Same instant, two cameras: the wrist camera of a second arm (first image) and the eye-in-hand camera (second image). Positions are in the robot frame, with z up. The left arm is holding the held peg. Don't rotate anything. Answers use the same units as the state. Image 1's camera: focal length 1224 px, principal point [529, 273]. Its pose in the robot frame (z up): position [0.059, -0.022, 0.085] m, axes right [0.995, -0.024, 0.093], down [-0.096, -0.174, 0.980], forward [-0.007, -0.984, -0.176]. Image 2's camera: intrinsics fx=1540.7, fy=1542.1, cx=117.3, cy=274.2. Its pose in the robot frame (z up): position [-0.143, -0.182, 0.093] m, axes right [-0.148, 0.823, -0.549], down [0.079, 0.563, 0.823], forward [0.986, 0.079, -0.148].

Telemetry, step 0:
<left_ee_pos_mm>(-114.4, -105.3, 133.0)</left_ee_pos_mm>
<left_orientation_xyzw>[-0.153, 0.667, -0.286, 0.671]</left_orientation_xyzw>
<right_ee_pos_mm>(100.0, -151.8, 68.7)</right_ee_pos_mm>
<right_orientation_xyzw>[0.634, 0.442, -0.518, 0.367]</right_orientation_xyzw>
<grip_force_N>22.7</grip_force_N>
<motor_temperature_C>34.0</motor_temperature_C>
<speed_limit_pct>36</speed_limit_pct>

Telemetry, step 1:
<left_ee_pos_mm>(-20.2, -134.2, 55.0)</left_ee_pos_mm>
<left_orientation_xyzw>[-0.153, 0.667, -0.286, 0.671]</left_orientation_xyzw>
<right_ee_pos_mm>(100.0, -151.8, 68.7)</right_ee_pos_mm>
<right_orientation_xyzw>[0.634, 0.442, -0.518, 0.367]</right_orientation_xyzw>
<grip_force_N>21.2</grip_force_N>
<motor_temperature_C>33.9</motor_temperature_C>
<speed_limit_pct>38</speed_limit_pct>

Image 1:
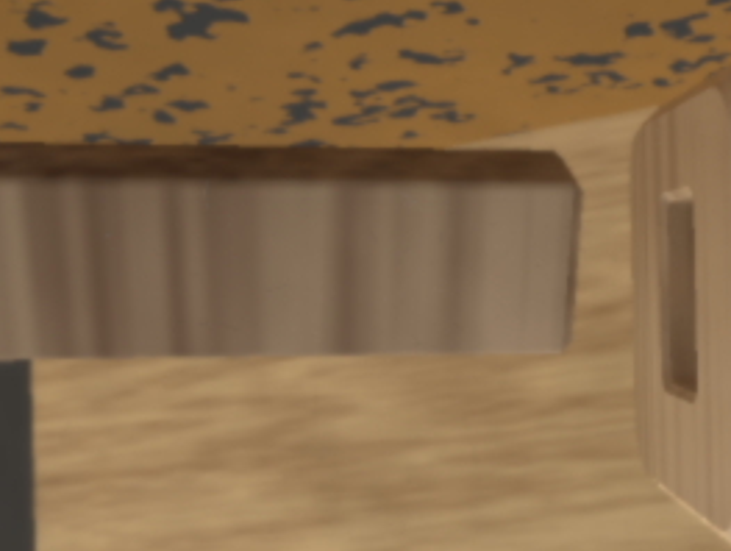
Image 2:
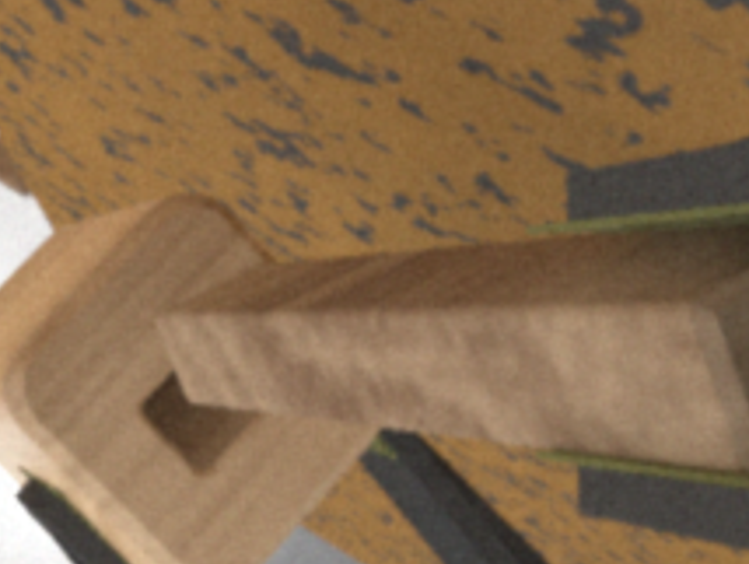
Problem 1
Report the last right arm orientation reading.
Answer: [0.634, 0.442, -0.518, 0.367]

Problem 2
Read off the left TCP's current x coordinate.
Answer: -20.2 mm

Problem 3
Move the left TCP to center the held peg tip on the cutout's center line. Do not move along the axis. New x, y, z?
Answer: (-19.6, -127.8, 61.1)
